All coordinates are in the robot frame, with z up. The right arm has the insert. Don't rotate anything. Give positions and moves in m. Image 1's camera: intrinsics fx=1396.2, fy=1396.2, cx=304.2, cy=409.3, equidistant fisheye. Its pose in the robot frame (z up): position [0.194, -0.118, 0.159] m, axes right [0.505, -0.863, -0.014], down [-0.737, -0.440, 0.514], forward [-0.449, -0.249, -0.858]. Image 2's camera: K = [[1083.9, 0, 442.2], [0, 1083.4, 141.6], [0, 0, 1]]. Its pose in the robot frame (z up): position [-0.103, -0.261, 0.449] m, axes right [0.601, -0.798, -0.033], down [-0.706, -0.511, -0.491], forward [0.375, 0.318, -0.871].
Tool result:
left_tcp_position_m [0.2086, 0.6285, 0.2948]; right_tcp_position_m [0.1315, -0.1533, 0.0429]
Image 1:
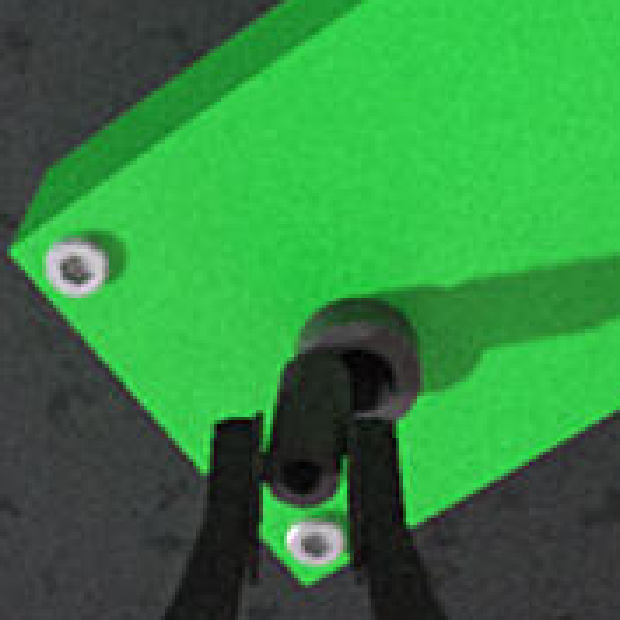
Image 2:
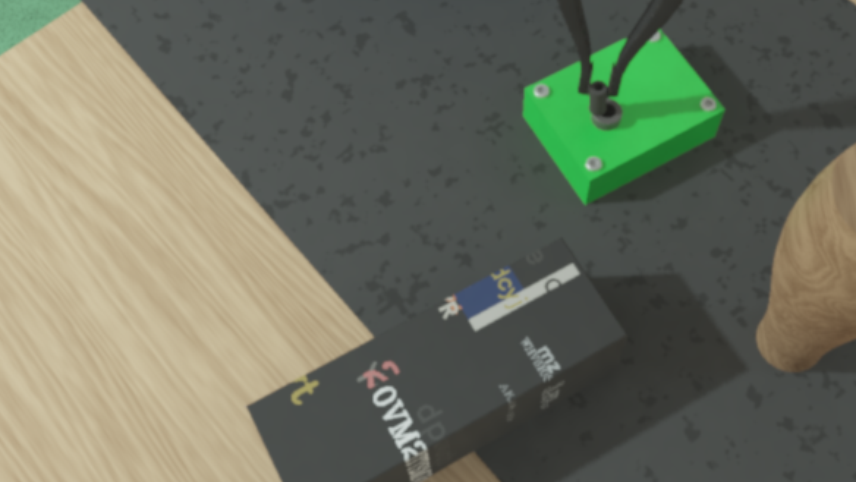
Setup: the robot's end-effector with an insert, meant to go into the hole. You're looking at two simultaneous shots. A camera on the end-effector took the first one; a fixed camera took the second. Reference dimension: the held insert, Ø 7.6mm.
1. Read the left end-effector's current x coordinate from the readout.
0.2086

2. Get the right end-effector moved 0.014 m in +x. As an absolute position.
[0.1455, -0.1533, 0.0429]

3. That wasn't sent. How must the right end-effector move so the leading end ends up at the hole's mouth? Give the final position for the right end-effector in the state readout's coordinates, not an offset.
[0.1337, -0.1573, 0.0423]
